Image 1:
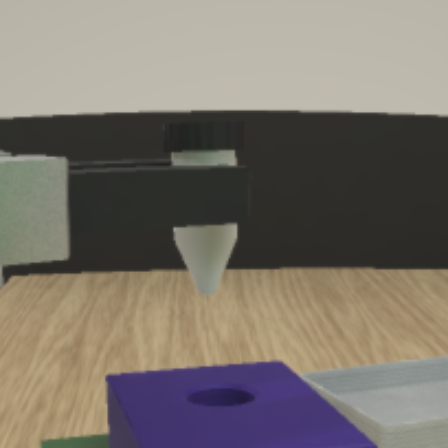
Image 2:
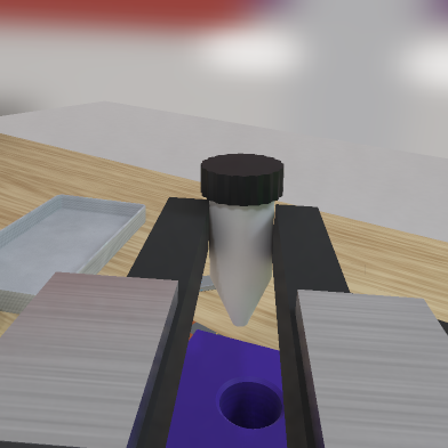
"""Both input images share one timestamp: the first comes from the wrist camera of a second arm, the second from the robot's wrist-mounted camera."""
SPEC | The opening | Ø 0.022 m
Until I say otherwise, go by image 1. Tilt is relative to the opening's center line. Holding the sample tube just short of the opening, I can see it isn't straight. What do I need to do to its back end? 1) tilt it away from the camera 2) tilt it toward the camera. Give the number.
2
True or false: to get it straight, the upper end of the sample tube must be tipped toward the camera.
True
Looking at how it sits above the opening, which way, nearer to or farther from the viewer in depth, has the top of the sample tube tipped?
Away from the viewer
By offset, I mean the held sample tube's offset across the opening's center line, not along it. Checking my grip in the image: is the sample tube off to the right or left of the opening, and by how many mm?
Left, 4.0 mm
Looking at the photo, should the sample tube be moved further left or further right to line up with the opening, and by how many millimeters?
Further right, 4.0 mm
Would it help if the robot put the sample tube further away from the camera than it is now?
No
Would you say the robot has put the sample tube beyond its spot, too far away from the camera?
Yes
